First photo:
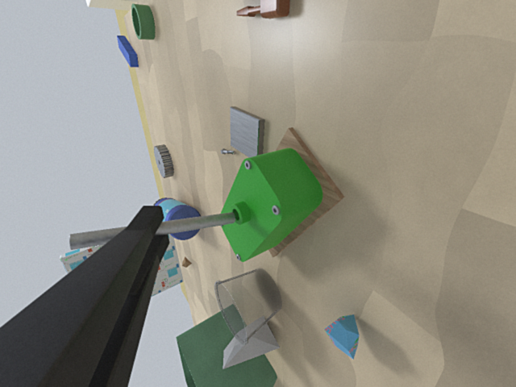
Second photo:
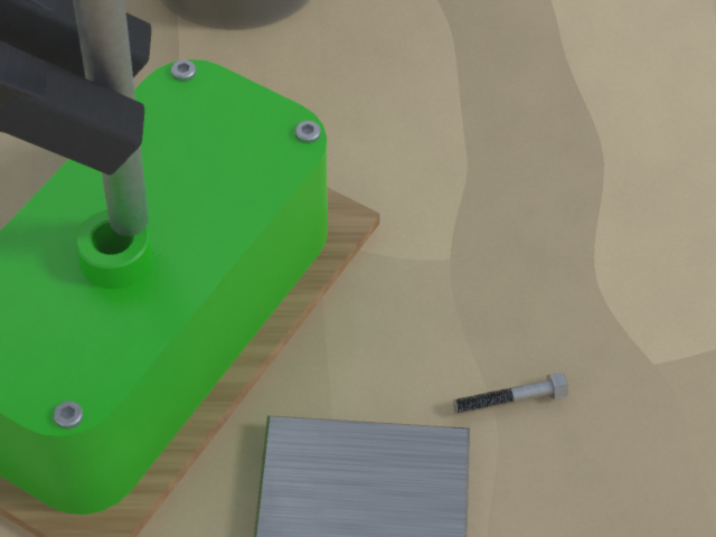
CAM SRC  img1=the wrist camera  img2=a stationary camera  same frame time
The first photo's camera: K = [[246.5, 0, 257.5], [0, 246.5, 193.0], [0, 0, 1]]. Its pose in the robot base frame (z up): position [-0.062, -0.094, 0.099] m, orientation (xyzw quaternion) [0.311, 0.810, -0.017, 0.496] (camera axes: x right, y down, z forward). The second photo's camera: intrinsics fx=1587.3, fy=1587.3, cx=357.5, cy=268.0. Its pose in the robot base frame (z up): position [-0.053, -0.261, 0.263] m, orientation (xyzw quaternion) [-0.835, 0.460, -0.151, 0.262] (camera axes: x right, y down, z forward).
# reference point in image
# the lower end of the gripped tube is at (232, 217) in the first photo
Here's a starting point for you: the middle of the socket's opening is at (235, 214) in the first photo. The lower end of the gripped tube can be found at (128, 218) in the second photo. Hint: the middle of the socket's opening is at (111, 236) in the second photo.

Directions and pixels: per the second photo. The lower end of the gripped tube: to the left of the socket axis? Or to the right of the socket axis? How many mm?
3.4 mm right
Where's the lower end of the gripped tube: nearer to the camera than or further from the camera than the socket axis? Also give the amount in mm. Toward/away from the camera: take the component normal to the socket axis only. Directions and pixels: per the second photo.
2.7 mm further
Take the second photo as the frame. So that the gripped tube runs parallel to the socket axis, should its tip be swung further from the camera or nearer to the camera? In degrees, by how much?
11.9 degrees nearer
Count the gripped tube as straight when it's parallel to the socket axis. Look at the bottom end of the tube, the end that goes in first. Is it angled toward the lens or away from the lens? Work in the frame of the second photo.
away
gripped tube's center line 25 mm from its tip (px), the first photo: (192, 223)
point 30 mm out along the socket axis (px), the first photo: (187, 233)
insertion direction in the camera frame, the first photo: [0.81, -0.28, 0.51]
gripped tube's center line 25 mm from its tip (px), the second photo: (119, 151)
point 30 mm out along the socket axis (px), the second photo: (90, 125)
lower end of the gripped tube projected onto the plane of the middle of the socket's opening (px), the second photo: (129, 221)
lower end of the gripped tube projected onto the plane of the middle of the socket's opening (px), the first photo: (233, 217)
